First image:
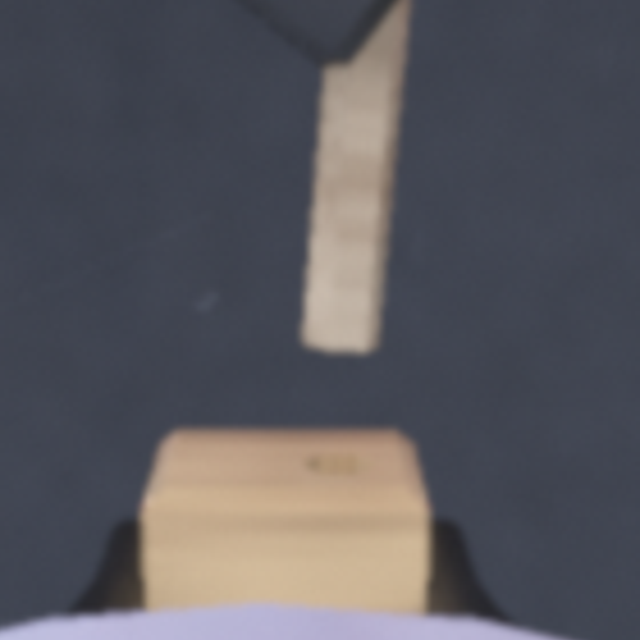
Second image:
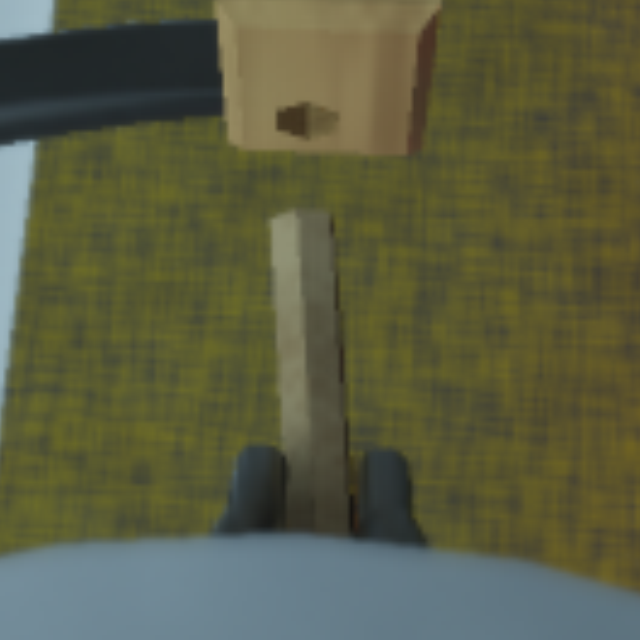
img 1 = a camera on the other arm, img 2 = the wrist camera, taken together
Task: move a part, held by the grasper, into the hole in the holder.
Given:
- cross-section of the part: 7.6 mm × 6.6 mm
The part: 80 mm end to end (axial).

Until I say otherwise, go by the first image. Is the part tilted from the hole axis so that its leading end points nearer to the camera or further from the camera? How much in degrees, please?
Nearer, 6°
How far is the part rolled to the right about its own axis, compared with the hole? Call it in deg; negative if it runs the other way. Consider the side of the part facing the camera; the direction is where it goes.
10
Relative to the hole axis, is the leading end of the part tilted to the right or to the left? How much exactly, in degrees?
Left, 4°
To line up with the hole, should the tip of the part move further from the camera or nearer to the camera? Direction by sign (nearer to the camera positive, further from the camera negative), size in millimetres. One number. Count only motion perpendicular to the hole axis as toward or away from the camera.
0.0
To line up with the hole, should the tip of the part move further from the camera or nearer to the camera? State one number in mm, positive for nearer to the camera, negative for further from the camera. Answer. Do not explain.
0.0
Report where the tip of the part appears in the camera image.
(340, 345)
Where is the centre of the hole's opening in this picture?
(338, 464)
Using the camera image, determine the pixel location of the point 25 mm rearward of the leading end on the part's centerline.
(362, 86)
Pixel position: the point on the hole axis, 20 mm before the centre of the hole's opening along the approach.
(341, 271)
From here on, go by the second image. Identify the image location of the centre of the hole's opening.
(307, 121)
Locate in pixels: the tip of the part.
(302, 222)
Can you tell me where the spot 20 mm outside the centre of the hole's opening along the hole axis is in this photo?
(300, 283)
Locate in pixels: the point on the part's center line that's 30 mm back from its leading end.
(319, 487)
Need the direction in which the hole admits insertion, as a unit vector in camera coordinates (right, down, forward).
[0.03, -0.95, 0.30]
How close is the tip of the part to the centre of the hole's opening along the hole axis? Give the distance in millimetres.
12.6 mm
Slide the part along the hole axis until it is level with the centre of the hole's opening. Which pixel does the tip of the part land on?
(307, 121)
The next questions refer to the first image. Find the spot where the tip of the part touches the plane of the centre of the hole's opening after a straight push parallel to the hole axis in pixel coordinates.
(338, 464)
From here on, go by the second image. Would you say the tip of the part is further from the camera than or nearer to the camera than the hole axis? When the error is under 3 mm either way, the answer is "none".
none
